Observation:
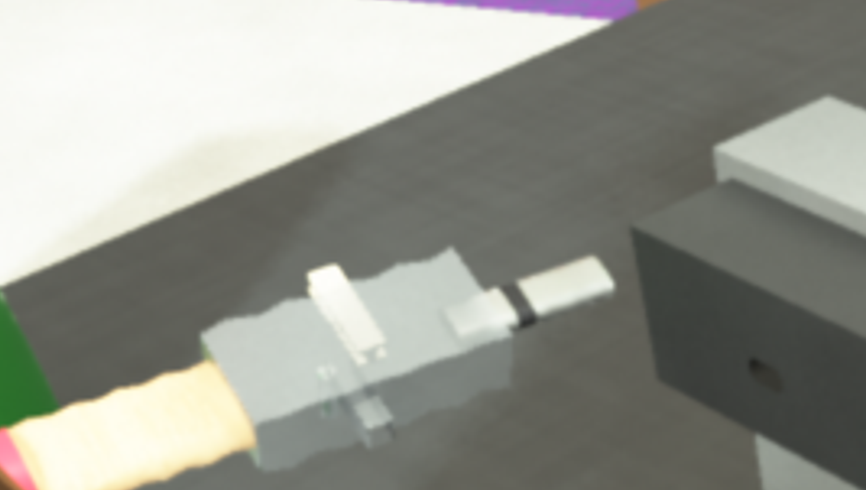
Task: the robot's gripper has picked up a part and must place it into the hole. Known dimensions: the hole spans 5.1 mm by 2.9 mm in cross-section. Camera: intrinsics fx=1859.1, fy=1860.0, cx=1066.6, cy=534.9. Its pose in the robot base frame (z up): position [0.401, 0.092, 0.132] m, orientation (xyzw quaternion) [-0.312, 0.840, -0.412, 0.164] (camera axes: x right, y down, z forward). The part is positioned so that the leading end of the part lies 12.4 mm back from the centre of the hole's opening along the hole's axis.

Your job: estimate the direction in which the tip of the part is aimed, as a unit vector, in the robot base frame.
[-0.16, -0.99, -0.03]

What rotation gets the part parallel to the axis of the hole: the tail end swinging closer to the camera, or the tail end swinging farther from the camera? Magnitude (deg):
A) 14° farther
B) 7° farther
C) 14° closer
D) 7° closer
D

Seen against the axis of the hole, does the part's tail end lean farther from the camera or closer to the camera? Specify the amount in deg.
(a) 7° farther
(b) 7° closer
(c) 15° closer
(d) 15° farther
a

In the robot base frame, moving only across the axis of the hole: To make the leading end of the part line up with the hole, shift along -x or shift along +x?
-x

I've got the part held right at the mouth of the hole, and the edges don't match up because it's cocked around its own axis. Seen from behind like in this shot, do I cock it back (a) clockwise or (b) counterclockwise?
b

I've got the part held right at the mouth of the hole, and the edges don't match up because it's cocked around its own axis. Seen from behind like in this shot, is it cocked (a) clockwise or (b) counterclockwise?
a

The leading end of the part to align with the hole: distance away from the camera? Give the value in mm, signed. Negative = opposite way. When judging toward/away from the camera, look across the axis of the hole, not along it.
3.4

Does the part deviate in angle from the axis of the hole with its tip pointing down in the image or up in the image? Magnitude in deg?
6° down

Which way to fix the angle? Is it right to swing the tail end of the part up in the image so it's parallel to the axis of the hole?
no

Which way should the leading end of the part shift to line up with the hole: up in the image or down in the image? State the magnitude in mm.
15.3 mm down

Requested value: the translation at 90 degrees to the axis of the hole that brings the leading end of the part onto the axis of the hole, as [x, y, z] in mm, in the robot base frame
[-6.0, 0.0, -14.5]
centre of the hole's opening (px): [766, 375]
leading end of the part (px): [602, 276]
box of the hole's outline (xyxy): [748, 358, 783, 393]
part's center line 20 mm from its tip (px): [395, 347]
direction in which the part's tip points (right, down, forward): [0.77, -0.38, 0.51]
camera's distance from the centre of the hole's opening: 18.8 cm
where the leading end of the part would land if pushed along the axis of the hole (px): [706, 226]
